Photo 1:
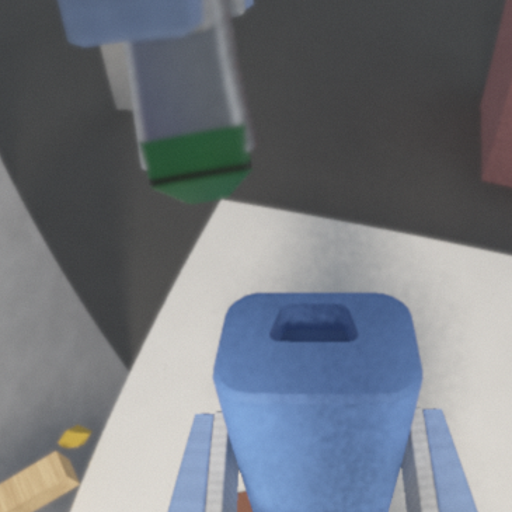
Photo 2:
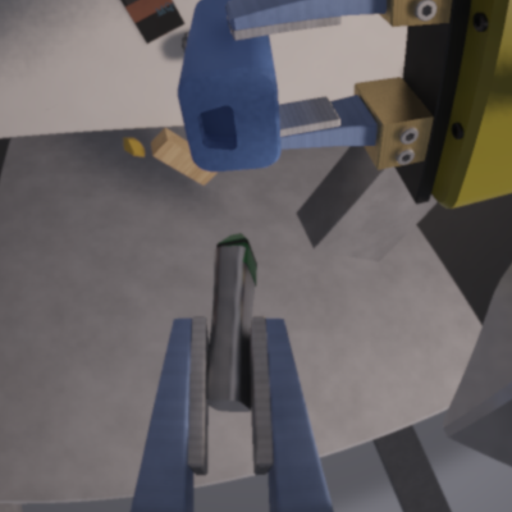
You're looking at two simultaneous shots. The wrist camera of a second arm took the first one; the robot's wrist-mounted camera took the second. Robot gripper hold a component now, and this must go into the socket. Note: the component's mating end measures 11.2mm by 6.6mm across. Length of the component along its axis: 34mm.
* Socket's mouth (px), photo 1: [314, 322]
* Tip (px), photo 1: [209, 196]
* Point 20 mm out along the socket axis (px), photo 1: [312, 199]
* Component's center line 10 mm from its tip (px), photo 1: [191, 112]
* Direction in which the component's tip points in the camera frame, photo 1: [0.08, 0.83, 0.54]
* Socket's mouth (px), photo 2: [217, 129]
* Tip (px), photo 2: [237, 239]
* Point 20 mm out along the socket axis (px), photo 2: [215, 193]
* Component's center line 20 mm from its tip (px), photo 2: [231, 331]
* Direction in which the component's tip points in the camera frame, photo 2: [0.04, -0.78, 0.62]
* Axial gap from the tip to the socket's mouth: 22.2 mm
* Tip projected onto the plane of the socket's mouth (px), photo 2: [236, 166]
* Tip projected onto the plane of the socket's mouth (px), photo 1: [232, 335]
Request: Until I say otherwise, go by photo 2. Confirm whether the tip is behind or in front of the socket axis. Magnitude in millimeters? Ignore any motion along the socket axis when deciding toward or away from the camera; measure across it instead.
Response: 11.1 mm behind
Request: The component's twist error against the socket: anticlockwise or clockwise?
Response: The twist error is anticlockwise.
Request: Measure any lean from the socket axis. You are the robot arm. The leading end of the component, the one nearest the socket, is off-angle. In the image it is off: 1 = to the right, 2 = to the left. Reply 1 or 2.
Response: 1
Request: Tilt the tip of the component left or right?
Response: Left
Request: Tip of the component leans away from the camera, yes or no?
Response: No
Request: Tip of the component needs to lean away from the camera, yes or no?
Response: Yes
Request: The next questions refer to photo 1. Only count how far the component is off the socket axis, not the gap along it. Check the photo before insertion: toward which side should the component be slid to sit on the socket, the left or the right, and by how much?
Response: The right, 11.9 mm
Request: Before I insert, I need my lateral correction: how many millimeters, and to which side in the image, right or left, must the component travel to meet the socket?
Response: 11.9 mm, right
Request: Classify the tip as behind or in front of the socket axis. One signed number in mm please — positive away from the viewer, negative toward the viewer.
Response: -1.2
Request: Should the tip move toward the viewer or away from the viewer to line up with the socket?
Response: Away
